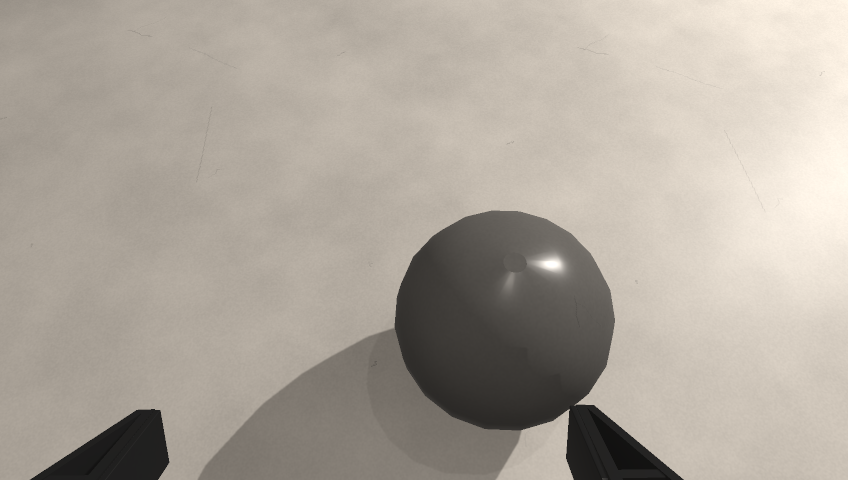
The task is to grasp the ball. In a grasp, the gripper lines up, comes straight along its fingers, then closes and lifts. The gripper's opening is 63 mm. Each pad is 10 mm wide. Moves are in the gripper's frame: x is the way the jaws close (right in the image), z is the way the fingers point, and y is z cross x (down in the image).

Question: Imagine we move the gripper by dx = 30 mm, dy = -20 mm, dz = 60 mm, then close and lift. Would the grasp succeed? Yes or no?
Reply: No
